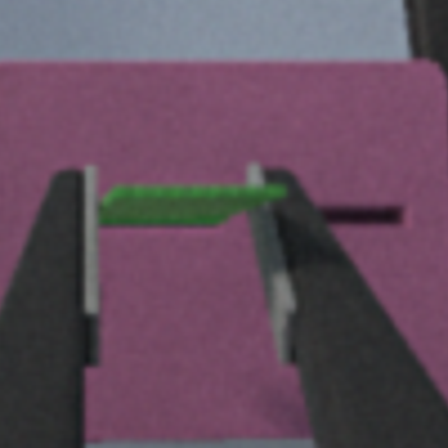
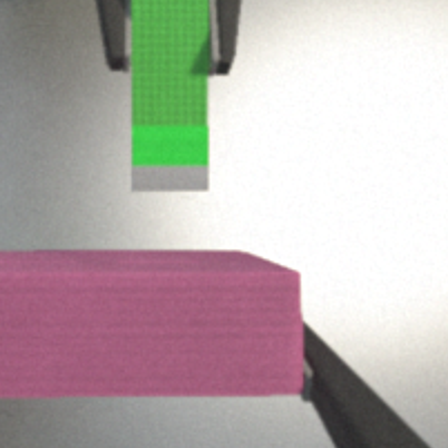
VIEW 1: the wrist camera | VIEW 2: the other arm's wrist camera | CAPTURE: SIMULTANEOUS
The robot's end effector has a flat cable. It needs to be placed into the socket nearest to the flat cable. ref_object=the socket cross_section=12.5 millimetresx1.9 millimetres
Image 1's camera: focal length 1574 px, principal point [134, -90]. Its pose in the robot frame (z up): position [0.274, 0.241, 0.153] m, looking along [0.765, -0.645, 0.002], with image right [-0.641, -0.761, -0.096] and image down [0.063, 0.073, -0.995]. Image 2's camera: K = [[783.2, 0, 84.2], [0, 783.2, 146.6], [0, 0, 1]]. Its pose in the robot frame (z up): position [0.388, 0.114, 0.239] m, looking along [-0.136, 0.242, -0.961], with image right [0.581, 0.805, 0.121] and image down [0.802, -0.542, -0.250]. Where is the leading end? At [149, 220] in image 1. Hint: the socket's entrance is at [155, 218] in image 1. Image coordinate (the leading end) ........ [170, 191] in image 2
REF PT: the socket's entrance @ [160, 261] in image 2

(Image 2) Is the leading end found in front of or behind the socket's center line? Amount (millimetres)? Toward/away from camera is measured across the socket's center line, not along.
1 mm behind

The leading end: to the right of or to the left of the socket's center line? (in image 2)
right

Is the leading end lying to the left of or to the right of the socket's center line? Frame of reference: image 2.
right

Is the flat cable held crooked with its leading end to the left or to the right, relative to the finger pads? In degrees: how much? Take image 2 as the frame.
3° right

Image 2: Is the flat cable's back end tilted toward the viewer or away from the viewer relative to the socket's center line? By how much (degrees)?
2° toward

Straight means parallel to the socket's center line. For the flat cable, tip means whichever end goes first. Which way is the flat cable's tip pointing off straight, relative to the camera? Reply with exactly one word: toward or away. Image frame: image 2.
away

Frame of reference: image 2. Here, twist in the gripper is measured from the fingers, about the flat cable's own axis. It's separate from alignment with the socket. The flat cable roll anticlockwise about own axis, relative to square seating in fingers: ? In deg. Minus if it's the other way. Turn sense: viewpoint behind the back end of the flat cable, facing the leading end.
0
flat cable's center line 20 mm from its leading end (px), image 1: [171, 207]
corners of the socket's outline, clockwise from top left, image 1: [92, 209], [218, 208], [219, 227], [92, 228]
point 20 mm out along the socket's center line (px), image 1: [177, 213]
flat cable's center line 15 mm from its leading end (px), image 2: [169, 93]
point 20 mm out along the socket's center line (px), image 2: [160, 129]
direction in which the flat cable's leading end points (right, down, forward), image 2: [0.00, 1.00, -0.02]
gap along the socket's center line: 10 mm
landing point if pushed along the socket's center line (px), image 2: [170, 260]
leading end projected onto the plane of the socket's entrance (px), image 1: [140, 223]

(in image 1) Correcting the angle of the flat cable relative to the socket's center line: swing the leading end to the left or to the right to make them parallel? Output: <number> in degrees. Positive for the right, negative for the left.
0
